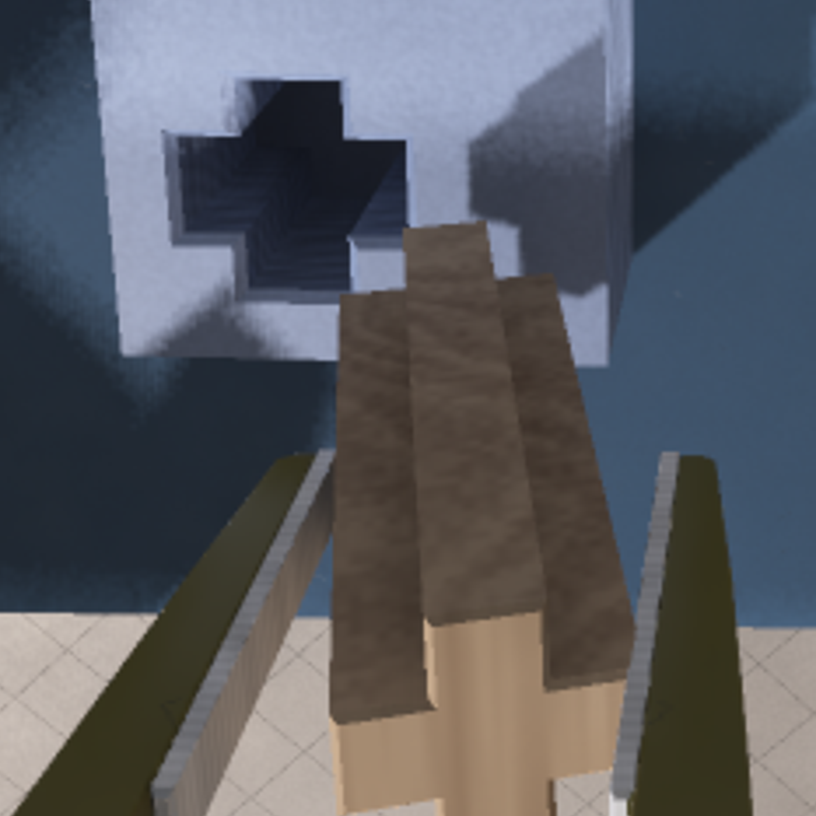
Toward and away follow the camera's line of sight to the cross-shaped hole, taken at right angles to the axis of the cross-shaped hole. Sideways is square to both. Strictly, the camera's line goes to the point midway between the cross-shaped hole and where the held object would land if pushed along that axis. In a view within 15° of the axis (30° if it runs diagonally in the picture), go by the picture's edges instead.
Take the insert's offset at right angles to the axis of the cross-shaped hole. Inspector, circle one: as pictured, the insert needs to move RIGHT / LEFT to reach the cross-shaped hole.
Left
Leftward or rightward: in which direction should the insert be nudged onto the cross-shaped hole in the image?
Leftward
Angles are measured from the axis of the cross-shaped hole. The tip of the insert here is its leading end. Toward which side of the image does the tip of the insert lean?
Left
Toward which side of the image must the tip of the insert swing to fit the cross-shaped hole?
Right
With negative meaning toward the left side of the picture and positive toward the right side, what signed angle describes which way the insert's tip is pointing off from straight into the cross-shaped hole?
-12°
